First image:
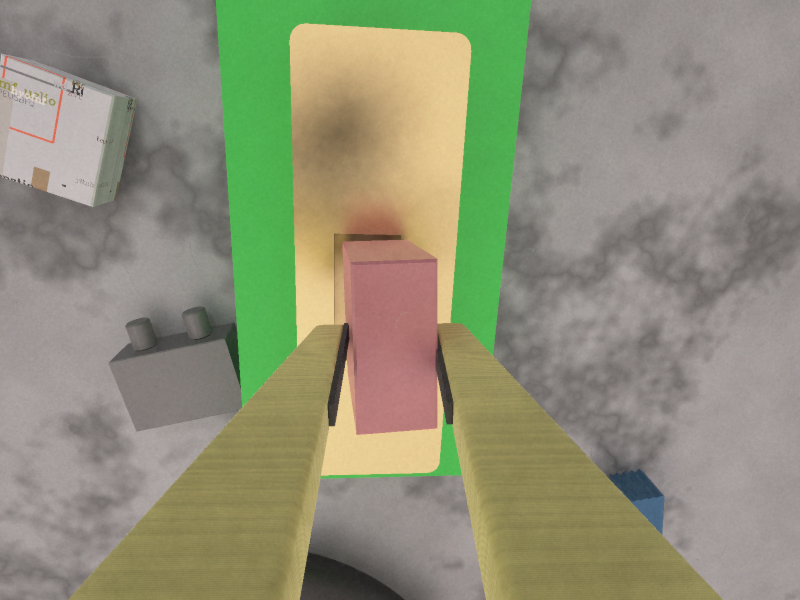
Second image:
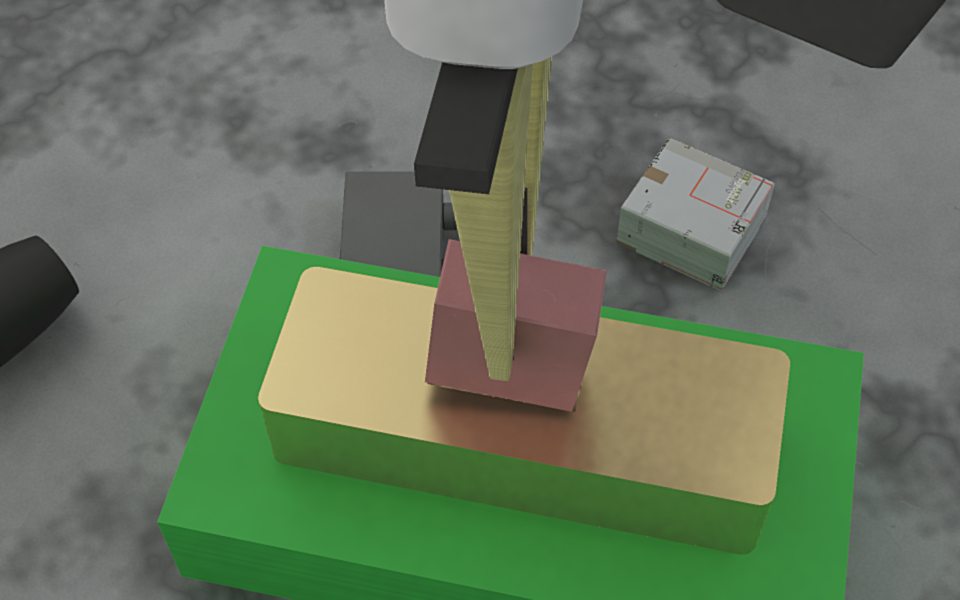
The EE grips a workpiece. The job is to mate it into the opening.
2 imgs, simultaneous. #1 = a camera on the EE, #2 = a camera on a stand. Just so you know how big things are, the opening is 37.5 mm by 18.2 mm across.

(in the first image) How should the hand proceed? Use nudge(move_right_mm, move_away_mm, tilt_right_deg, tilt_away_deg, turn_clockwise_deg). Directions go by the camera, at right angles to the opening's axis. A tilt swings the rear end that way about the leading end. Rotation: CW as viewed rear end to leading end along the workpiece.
nudge(-2.5, -1.0, -4, 6, 2)
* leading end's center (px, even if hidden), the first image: (376, 306)
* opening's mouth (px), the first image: (366, 299)
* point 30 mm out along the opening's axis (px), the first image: (370, 340)
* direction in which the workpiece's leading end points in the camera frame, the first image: [-0.14, -0.22, 0.96]
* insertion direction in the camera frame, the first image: [-0.09, -0.32, 0.94]
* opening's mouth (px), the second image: (508, 367)
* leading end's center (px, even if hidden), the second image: (503, 367)
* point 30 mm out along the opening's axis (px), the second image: (509, 300)
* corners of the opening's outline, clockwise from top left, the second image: (443, 324), (588, 350), (575, 411), (427, 384)
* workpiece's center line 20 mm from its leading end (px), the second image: (512, 328)
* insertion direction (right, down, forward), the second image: [0.00, 0.56, 0.83]
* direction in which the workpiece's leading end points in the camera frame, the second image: [-0.09, 0.50, 0.86]
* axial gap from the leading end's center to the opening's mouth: 4 mm
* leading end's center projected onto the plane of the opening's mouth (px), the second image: (503, 375)
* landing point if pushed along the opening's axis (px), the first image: (375, 302)
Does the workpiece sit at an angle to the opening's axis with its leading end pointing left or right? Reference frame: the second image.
left
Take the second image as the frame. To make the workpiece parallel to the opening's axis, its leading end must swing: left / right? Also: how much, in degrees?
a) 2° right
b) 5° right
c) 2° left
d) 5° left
b
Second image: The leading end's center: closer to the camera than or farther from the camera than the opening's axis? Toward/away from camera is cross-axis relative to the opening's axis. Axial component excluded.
closer
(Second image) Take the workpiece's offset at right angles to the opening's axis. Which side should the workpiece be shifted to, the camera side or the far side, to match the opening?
The far side, 2 mm.
